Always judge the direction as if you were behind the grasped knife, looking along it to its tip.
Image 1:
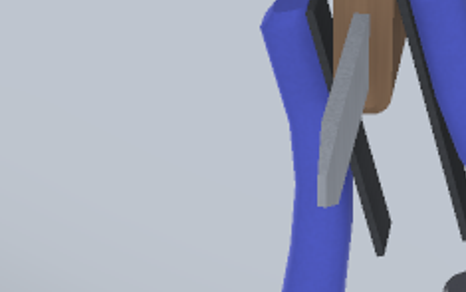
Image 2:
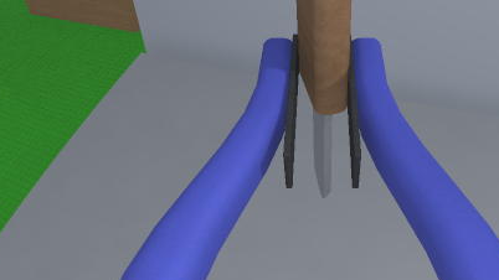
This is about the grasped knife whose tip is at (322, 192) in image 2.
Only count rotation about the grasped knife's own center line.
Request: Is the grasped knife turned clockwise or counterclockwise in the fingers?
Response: Counterclockwise
